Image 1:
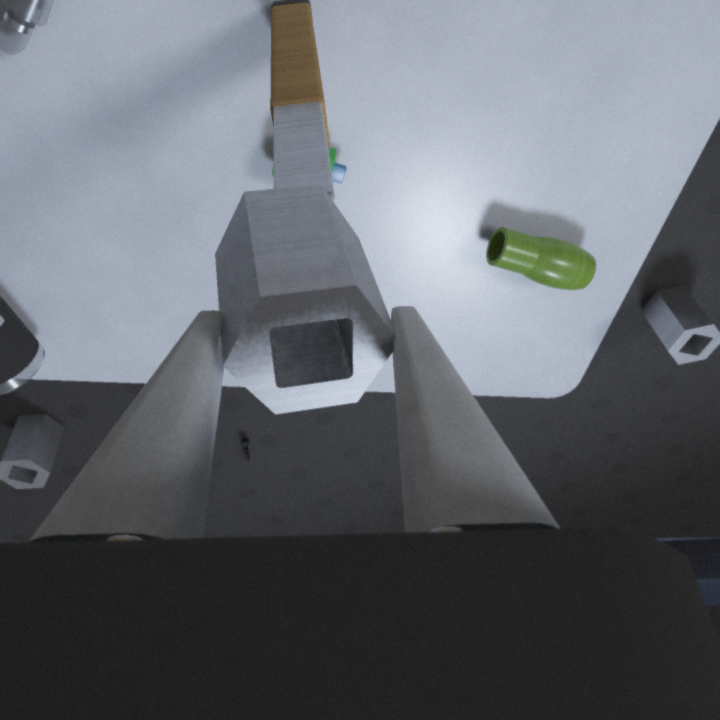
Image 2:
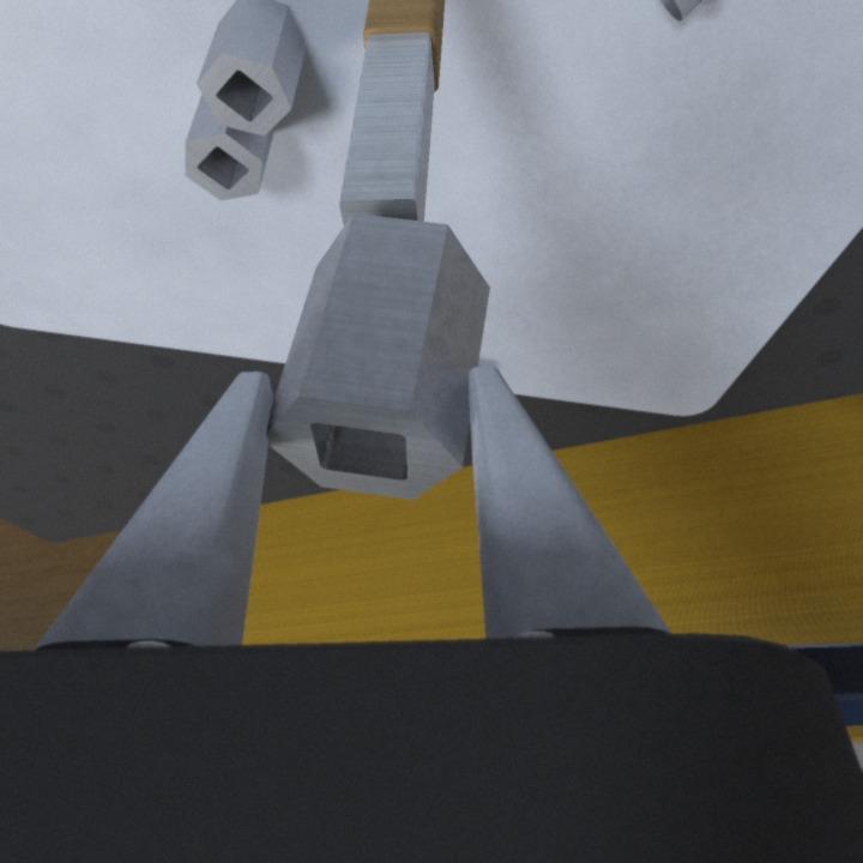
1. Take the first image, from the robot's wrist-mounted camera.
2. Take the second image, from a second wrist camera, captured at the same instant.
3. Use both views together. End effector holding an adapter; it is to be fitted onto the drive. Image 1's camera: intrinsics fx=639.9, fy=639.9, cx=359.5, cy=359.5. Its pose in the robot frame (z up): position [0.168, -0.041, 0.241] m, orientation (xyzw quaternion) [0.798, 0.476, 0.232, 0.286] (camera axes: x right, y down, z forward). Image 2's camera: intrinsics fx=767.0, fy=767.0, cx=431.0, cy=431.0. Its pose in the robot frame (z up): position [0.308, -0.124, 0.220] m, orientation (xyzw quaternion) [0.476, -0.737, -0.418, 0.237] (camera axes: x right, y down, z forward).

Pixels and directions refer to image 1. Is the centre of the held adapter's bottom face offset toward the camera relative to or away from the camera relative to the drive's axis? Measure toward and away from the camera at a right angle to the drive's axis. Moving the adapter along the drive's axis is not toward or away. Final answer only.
Toward
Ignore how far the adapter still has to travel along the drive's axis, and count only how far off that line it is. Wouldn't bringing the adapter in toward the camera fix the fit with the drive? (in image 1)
No
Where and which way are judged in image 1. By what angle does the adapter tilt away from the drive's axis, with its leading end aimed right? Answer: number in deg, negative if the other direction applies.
-6
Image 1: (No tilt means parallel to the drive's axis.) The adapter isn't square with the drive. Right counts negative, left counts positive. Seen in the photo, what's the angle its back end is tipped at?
-6°
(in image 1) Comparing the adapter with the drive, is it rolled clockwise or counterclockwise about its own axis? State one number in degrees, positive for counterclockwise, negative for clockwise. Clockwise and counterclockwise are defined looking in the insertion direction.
-5
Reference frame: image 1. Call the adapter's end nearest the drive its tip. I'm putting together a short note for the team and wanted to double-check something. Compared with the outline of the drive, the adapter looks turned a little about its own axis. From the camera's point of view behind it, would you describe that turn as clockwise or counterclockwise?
Clockwise
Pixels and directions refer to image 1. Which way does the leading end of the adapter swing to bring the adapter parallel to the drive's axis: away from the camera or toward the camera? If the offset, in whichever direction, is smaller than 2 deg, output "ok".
ok
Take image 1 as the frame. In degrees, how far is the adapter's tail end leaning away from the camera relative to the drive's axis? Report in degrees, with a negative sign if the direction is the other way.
-1
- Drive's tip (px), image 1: [307, 221]
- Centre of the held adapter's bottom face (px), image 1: [287, 244]
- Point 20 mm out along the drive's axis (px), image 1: [311, 276]
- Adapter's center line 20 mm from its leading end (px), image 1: [301, 303]
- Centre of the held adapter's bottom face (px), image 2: [402, 275]
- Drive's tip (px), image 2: [381, 229]
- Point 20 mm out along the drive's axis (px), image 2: [370, 319]
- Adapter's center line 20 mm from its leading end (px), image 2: [379, 373]
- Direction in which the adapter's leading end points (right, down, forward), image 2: [0.15, -0.84, 0.52]
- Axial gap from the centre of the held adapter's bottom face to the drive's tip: 9.7 mm
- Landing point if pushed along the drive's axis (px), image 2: [406, 233]
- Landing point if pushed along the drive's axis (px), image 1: [287, 219]
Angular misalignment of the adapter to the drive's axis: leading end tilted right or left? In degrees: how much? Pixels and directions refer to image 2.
6 deg right
